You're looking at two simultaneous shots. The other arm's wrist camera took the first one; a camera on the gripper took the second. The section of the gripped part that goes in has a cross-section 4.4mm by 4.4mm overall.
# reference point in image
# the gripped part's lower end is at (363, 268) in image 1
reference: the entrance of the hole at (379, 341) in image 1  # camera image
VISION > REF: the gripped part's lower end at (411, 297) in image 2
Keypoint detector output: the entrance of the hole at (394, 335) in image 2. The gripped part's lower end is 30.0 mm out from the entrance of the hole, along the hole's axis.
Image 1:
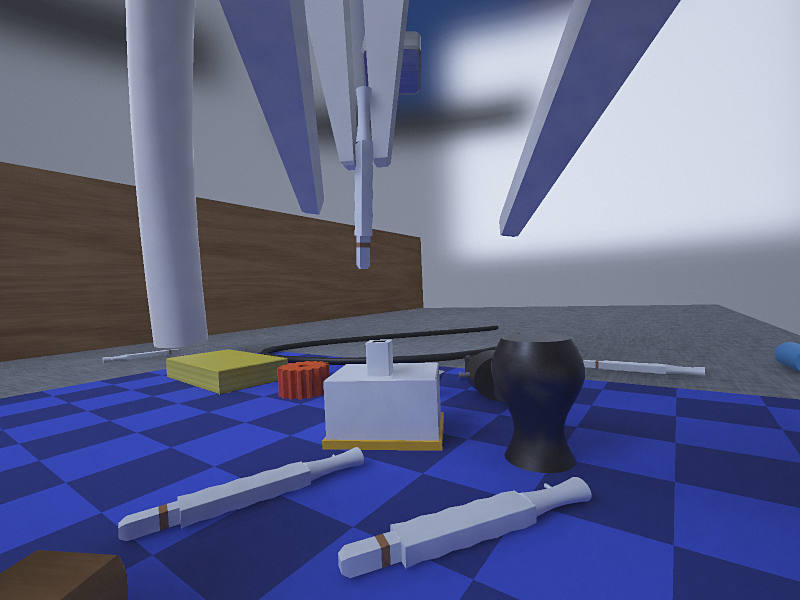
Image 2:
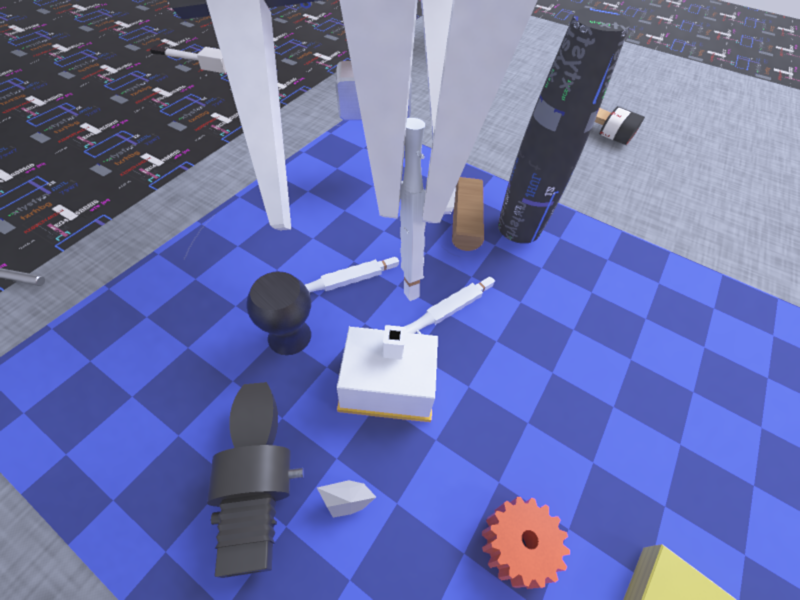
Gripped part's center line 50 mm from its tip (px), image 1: (363, 140)
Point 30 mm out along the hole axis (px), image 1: (375, 268)
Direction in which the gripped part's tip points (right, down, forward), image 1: [-0.02, 0.99, 0.16]
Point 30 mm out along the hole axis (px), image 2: (398, 295)
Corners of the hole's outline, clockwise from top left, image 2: (389, 329), (400, 331), (399, 340), (388, 339)
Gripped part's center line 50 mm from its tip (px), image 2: (412, 184)
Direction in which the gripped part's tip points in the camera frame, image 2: [0.01, 0.69, 0.73]
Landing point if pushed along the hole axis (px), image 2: (406, 336)
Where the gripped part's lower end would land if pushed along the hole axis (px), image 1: (366, 341)

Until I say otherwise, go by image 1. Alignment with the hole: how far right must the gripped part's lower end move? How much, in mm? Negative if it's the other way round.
5.2

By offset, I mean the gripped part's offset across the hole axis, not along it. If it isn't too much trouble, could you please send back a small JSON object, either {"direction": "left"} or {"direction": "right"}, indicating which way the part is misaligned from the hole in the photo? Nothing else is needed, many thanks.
{"direction": "left"}

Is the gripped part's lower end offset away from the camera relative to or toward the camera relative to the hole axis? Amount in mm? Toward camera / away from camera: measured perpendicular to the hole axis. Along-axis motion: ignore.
Away, 1.3 mm

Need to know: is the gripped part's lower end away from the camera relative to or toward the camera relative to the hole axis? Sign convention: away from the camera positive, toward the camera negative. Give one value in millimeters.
1.3

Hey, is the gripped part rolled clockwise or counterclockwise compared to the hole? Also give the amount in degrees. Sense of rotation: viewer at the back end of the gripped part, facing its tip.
Can't tell exactly from this view: probably between 22 degrees counterclockwise and 50 degrees counterclockwise. A closer look or another angle would help.

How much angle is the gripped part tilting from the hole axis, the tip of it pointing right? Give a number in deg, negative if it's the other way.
-3

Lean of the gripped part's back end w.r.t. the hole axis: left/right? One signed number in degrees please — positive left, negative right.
-3

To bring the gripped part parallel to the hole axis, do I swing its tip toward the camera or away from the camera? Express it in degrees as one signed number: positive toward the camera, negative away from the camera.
8

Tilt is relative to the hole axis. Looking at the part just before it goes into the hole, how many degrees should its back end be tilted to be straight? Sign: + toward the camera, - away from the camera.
-8°

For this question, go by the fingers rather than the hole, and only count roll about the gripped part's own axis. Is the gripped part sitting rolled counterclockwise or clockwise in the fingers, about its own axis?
Counterclockwise

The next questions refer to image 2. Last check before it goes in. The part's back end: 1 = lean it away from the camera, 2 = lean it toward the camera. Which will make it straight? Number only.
2
